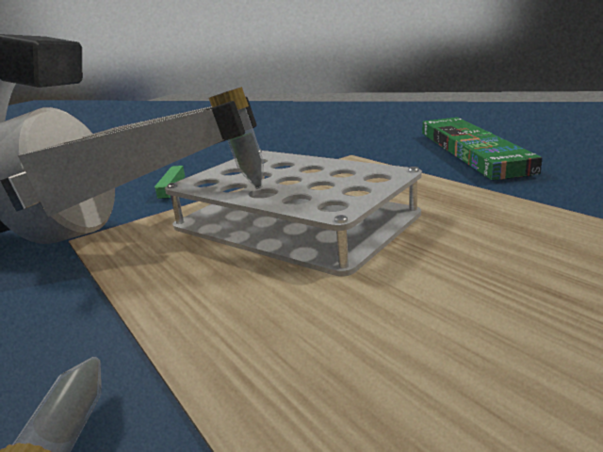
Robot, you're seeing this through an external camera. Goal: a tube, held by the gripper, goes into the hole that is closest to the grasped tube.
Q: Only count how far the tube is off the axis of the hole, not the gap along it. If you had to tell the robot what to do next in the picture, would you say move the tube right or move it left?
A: I'd say move it right.
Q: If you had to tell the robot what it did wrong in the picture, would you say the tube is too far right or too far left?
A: I'd say it's too far left.
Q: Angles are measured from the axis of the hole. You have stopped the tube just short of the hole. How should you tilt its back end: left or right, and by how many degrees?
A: Right, 12°
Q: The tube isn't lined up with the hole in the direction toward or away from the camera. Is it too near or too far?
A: Too far
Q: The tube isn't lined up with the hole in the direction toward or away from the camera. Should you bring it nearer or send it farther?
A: Nearer
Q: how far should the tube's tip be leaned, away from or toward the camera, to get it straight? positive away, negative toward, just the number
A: +8°
